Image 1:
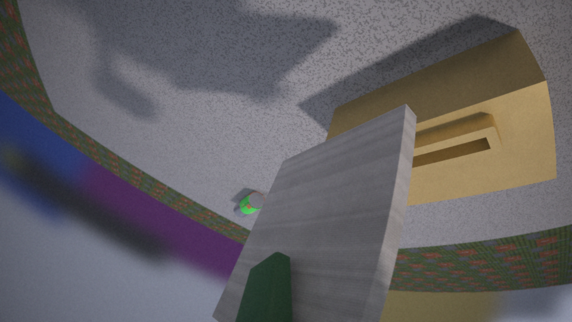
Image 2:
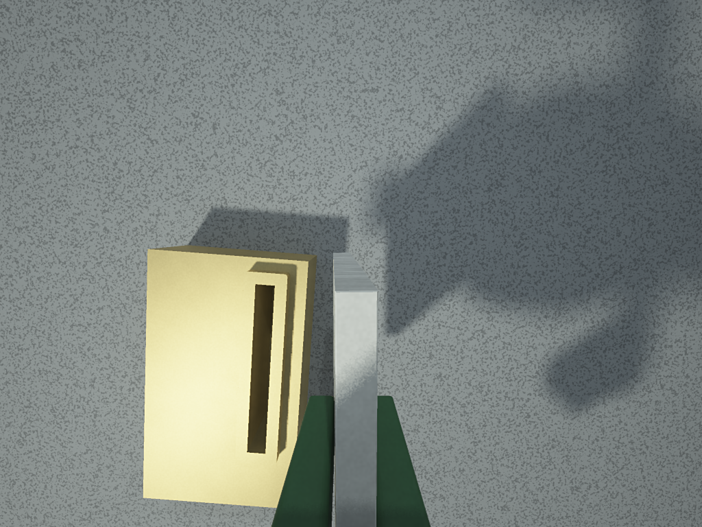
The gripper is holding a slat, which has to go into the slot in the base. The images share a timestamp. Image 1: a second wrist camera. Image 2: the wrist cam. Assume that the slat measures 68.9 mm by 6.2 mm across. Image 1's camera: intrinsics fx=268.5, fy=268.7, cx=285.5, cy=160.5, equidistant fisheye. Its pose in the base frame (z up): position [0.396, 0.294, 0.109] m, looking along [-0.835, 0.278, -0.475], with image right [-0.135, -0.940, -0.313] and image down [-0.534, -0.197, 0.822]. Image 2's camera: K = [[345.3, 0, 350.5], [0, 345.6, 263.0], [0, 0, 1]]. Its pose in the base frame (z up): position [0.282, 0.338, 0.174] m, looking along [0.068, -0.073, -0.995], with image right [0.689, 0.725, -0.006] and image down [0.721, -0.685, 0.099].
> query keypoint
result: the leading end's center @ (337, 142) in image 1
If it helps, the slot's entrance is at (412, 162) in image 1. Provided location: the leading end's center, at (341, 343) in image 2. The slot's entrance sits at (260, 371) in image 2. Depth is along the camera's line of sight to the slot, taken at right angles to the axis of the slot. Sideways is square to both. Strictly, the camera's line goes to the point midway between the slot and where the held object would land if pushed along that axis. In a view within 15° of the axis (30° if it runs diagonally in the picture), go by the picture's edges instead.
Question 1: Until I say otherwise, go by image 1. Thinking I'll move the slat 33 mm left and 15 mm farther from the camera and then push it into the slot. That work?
No. That move goes the wrong way. Swing the slat's rear end 2 degrees right and 3 degrees farther from the camera, pivoting on its leading end. Roll it 4 degrees clockwise, as seen from its rear end. Move the slat 33 mm right and 15 mm farther from the camera. Then push it straight in.
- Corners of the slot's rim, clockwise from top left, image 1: (347, 172), (486, 137), (490, 148), (356, 180)
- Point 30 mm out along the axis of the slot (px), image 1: (405, 227)
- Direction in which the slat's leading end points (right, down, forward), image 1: [0.36, -0.79, 0.50]
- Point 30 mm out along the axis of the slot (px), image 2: (235, 410)
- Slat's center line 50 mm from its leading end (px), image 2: (347, 414)
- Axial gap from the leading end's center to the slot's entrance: 7 mm
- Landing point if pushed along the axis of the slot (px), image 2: (342, 338)
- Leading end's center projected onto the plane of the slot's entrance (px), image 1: (340, 129)

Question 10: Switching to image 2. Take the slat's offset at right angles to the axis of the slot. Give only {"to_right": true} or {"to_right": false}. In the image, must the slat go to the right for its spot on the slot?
{"to_right": false}

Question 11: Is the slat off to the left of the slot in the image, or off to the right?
It's off to the right.

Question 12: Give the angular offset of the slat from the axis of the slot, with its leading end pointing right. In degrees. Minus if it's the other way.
-3

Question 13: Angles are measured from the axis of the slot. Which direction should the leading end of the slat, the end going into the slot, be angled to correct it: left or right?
right
